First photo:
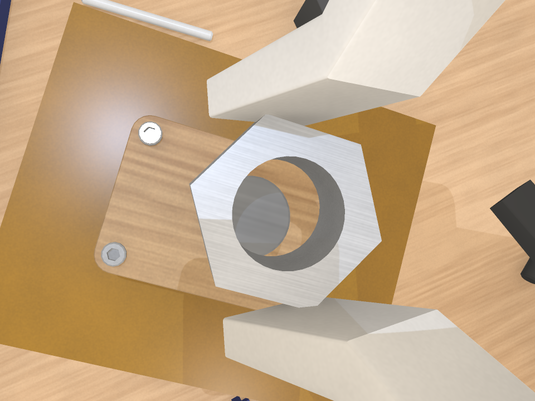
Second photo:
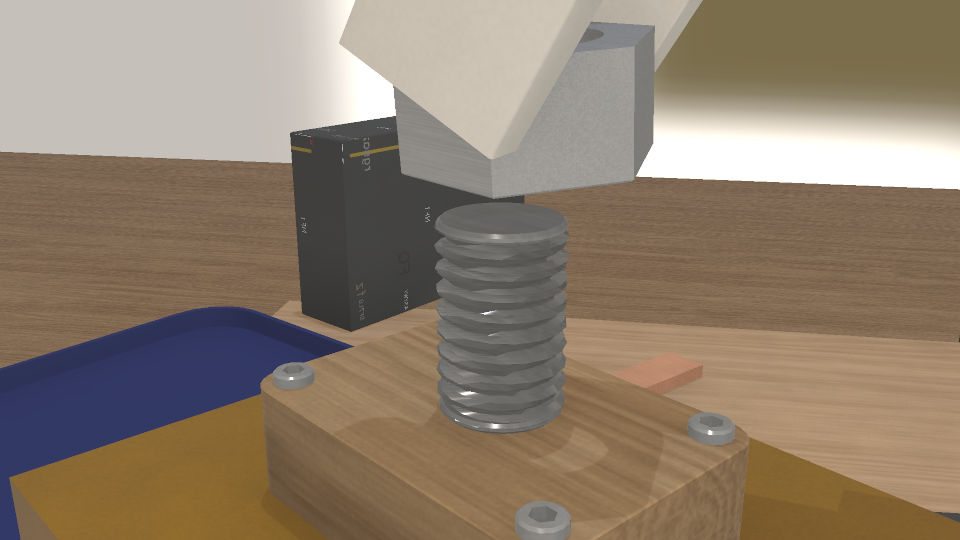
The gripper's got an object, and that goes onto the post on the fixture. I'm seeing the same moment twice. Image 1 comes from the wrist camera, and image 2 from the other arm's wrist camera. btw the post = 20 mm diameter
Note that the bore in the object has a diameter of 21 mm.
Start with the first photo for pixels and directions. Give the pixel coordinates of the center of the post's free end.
[250, 216]

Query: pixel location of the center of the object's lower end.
[272, 208]

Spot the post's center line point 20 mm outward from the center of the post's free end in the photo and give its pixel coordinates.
[266, 216]

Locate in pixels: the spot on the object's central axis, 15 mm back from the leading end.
[287, 213]

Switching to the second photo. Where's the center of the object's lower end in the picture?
[530, 159]

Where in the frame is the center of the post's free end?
[502, 217]

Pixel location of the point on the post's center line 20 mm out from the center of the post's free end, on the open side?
[503, 77]

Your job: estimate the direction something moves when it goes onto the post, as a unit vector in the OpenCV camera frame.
[0.00, 0.95, 0.31]

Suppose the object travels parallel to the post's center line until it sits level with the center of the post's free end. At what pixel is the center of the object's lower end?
[529, 217]

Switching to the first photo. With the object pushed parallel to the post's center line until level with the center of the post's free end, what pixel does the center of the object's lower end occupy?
[265, 208]

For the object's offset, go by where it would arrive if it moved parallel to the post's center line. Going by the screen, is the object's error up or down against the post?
The error is up on the screen.

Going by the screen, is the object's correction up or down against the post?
The correction is down on the screen.

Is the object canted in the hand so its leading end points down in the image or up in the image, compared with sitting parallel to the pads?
up

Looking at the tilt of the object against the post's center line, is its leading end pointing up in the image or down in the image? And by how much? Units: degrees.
up, 5 deg

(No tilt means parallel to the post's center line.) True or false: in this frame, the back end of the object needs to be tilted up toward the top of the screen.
True
